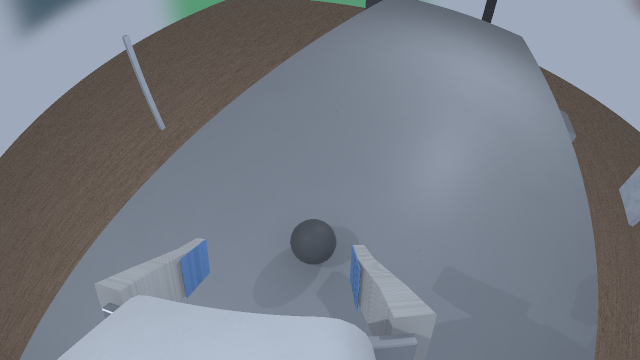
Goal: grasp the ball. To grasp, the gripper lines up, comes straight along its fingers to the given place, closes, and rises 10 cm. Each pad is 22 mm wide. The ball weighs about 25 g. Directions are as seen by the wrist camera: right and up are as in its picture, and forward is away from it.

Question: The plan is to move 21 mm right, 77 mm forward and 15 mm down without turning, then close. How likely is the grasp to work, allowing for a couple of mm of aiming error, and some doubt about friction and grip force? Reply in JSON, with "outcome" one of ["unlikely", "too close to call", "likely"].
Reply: {"outcome": "unlikely"}
